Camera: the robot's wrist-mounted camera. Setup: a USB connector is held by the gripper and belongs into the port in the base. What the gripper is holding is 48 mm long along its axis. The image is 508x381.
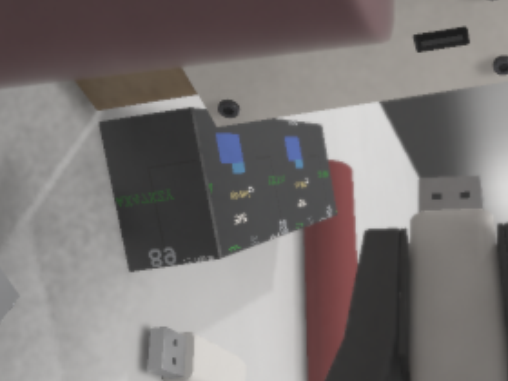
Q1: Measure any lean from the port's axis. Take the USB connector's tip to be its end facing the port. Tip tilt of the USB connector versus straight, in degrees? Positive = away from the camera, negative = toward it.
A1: +7°

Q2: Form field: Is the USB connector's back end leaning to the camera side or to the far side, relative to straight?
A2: The back end leans 7° to the camera side.

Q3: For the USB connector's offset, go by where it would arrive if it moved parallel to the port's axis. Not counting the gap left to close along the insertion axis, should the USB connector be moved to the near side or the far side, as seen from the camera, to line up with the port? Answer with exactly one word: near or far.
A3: near

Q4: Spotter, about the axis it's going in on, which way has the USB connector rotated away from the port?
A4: Clockwise
